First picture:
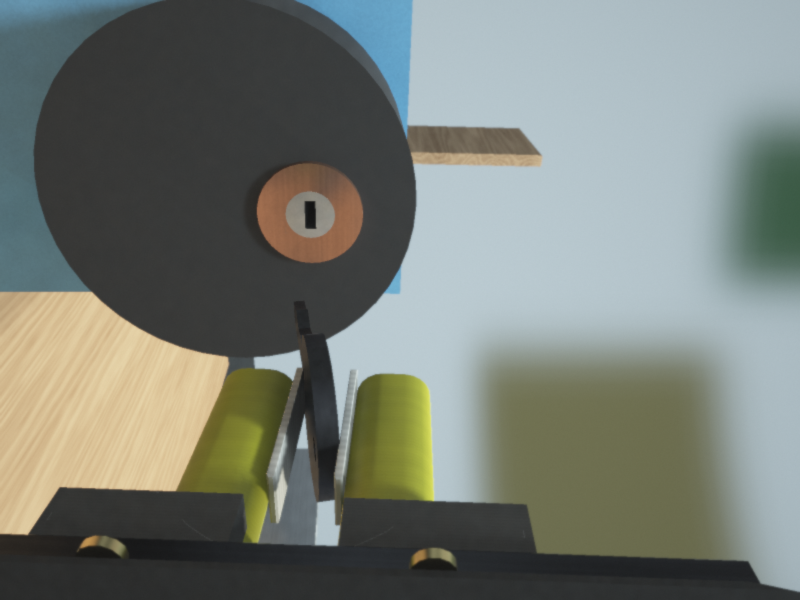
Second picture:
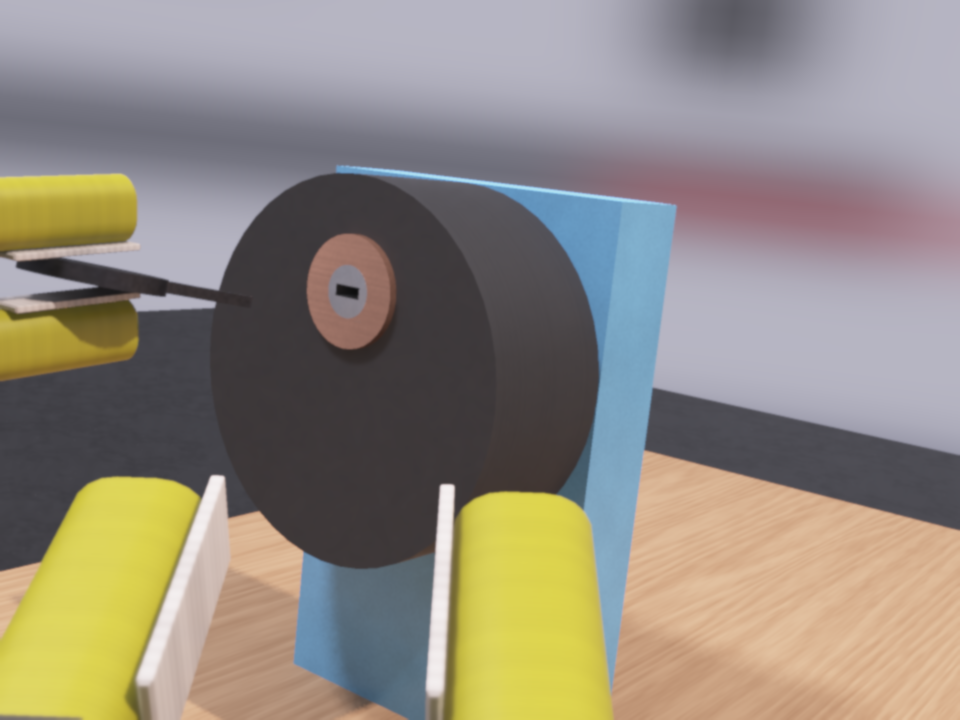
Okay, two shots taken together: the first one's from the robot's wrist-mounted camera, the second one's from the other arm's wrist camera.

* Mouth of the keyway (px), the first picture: (310, 215)
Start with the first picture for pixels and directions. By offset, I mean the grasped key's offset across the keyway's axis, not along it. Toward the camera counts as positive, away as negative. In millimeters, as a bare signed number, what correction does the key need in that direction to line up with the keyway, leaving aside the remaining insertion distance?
7.2
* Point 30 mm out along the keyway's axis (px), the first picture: (302, 260)
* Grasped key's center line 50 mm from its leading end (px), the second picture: (51, 266)
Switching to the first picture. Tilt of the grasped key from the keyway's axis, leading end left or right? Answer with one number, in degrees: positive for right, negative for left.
-9
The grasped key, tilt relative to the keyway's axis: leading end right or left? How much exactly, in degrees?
Left, 9°
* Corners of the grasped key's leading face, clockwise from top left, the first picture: (293, 301), (304, 300), (304, 309), (294, 310)
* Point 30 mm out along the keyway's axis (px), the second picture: (256, 294)
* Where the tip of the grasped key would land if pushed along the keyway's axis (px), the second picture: (368, 297)
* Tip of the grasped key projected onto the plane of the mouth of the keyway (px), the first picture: (309, 239)
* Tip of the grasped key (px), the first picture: (299, 305)
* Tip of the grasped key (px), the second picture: (248, 301)
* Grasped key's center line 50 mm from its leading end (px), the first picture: (326, 452)
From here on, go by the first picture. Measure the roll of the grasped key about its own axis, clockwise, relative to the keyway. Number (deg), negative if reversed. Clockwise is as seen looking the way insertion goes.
0
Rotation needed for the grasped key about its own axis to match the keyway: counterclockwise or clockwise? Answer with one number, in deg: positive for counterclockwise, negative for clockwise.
0
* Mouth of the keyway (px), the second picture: (347, 291)
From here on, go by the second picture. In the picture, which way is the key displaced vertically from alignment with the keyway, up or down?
Down
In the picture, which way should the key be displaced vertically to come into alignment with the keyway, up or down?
Up
